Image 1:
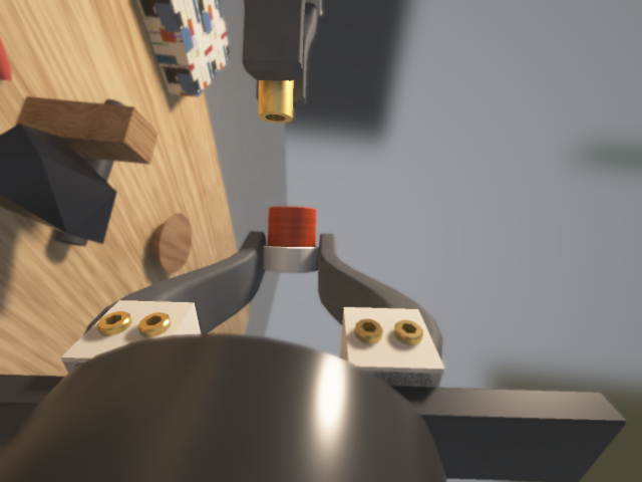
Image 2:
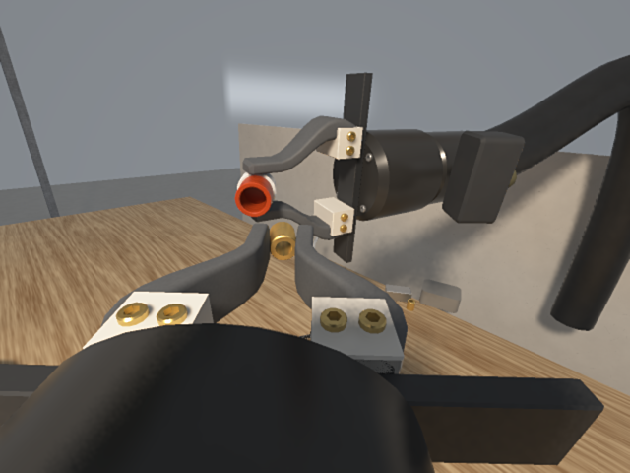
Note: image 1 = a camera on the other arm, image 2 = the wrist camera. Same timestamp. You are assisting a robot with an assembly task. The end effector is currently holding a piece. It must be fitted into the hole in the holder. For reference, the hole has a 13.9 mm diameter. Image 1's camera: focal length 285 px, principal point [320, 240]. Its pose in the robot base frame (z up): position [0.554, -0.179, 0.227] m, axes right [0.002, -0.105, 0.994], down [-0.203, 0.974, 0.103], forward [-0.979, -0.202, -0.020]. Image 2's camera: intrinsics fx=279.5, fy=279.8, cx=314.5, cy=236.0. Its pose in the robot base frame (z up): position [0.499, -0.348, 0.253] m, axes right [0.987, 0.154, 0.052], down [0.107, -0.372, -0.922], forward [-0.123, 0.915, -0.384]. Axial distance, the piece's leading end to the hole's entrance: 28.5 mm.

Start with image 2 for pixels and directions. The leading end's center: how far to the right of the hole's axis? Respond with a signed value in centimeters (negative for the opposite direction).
+1.68
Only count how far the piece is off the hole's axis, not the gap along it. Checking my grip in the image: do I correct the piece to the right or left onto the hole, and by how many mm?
Left, 16.8 mm
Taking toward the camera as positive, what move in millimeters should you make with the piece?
1.0 mm
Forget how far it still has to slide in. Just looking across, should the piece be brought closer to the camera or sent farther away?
closer
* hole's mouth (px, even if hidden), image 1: [292, 208]
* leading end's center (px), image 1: [275, 117]
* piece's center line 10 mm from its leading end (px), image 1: [276, 86]
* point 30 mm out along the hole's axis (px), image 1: [294, 131]
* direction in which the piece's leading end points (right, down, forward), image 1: [-0.03, 0.99, 0.10]
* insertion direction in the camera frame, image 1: [-0.03, 1.00, 0.02]
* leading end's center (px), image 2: [282, 233]
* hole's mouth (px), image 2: [253, 200]
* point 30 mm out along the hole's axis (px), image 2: [244, 224]
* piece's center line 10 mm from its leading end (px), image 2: [283, 243]
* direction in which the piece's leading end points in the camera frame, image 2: [-0.15, -0.45, 0.88]
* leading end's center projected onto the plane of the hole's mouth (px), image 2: [284, 209]
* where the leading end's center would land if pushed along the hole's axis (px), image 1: [273, 203]
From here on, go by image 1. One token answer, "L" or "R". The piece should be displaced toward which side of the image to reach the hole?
R
